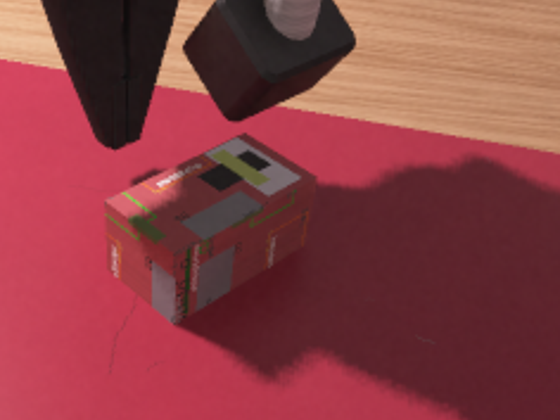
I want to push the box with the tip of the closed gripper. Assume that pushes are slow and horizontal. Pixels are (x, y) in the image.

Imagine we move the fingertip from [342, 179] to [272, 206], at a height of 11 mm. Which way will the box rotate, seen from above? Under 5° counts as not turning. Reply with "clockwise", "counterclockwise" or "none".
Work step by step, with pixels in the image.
In the image, it goes mostly left.
The center of mass is at [211, 223]. Projected to the push's height, it's at [210, 231].
The push's line passes through the center of mass.
Pushing left, through the center of mass, slides it with almost no turn.
Answer: none
